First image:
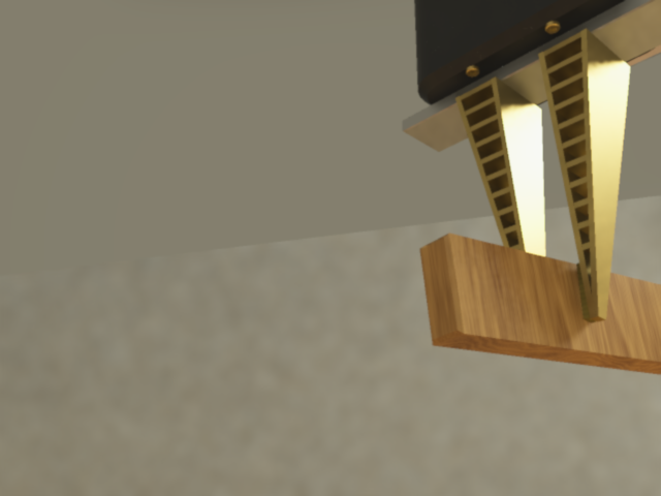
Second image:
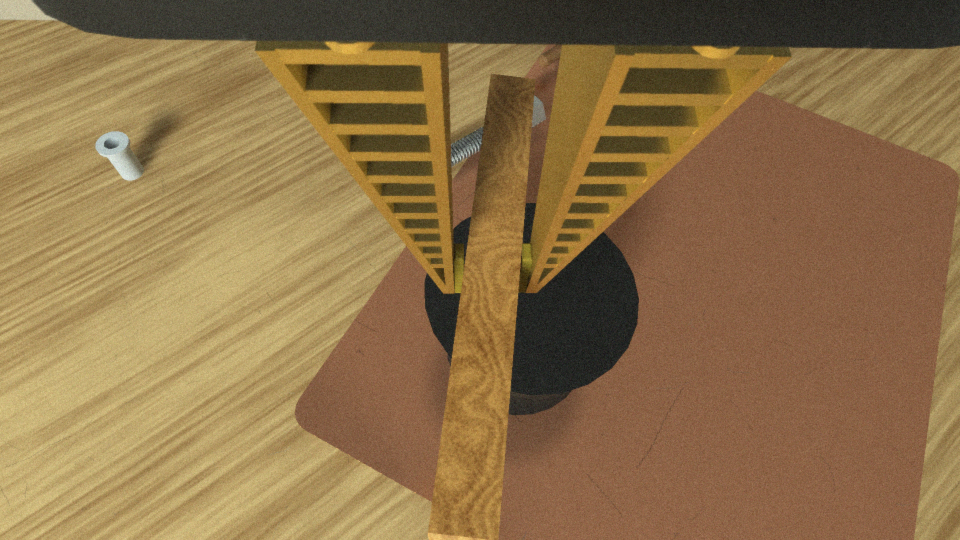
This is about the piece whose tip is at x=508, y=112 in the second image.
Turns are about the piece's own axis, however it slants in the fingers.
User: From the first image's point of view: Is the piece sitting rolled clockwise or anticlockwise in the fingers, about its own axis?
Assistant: anticlockwise
